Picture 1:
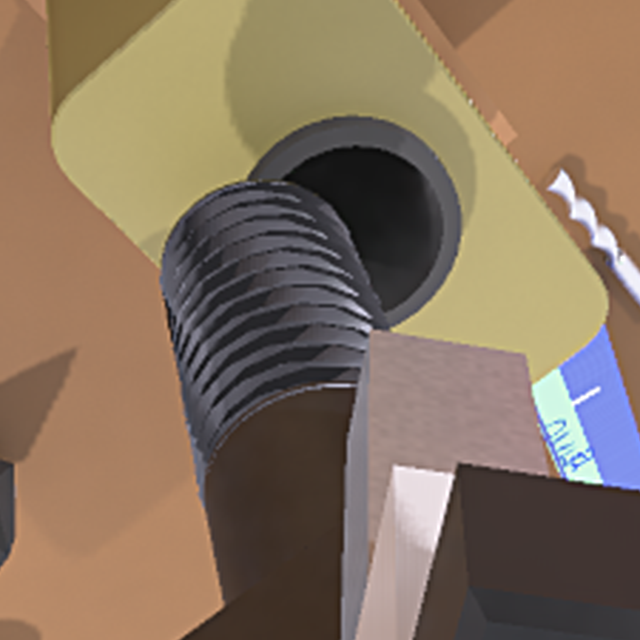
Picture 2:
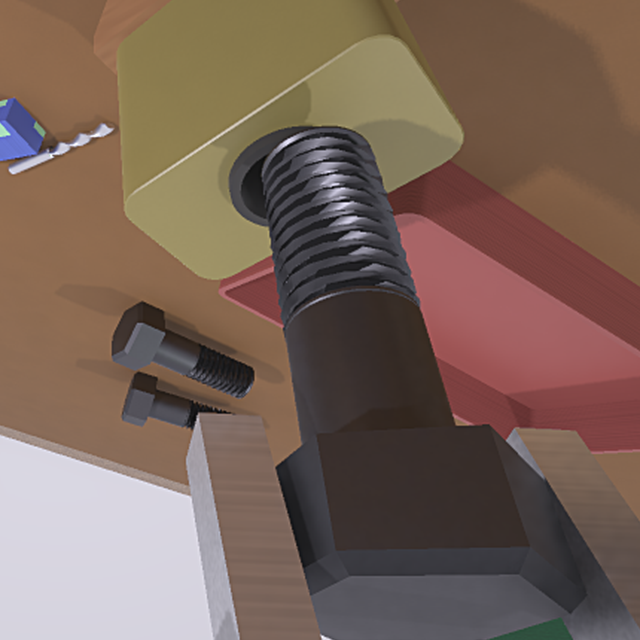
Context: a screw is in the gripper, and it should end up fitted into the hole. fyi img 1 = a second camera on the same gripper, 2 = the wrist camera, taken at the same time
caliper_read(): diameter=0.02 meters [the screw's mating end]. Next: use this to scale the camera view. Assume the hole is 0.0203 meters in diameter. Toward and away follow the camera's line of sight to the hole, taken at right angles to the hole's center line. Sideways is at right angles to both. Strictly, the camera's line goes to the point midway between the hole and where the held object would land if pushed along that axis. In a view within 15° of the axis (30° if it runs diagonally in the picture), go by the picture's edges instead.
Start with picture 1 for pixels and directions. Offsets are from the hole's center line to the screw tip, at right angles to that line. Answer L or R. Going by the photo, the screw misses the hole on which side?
L

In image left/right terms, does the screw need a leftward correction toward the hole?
No

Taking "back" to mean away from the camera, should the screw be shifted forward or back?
back

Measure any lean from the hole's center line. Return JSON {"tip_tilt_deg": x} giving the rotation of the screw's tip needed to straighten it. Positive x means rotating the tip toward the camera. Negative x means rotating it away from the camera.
{"tip_tilt_deg": -3}

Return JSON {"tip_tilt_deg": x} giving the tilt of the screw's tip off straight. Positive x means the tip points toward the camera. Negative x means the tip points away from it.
{"tip_tilt_deg": 3}
